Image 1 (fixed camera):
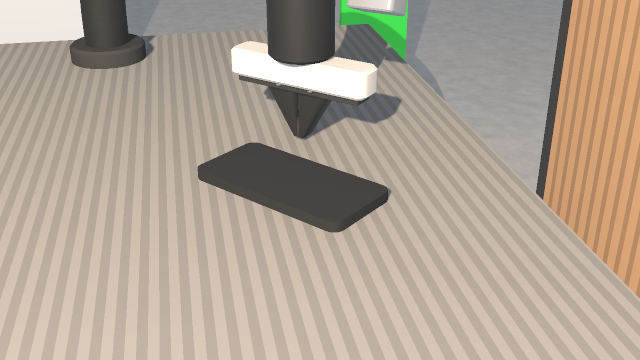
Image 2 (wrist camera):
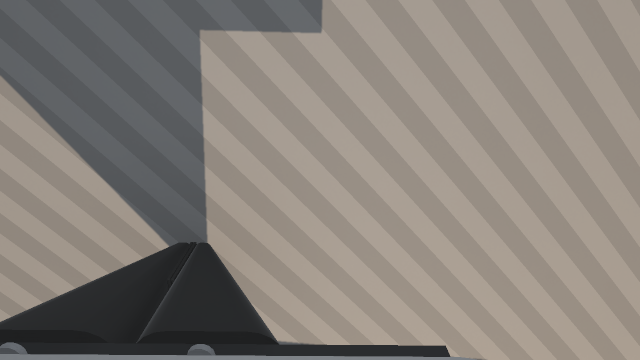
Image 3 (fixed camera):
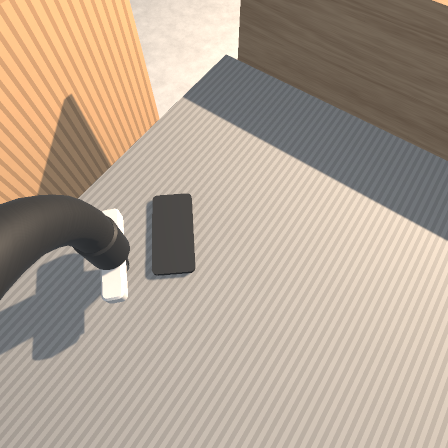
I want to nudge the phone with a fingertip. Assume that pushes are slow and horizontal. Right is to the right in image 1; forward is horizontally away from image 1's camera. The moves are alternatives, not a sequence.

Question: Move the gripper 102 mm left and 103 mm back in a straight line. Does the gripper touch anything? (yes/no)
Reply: yes

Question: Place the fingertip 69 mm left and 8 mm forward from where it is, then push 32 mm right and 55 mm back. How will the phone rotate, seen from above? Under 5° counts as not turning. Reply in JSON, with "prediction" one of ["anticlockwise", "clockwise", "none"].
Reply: {"prediction": "none"}

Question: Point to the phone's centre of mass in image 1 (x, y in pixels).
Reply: (290, 182)

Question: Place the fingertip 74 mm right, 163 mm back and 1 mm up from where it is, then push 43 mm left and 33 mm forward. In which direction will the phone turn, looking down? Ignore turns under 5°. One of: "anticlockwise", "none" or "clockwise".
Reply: none

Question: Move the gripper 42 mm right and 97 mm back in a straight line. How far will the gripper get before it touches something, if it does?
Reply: About 80 mm

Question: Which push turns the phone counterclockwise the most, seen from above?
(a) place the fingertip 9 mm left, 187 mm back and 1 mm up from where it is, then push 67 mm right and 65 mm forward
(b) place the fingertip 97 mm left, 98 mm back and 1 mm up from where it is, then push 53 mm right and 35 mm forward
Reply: (a)

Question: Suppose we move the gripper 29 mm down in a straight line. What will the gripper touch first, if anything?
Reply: The table

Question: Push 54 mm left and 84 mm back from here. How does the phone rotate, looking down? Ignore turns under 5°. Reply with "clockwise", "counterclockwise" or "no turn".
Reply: counterclockwise

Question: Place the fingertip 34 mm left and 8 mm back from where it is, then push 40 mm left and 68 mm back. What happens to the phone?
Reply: It slides, and turns counterclockwise by about 35° (seen from above).

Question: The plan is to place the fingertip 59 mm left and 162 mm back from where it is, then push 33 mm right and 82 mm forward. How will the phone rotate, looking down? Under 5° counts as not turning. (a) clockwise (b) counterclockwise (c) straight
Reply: a

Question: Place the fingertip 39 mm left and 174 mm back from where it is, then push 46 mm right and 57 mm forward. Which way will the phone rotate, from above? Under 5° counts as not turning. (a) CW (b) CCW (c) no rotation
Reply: b

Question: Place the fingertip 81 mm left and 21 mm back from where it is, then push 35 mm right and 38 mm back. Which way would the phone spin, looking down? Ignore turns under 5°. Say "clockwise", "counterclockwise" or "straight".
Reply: straight

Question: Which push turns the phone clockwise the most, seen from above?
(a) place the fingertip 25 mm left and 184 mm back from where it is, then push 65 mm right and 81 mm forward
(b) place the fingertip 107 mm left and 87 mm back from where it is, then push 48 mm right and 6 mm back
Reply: (b)
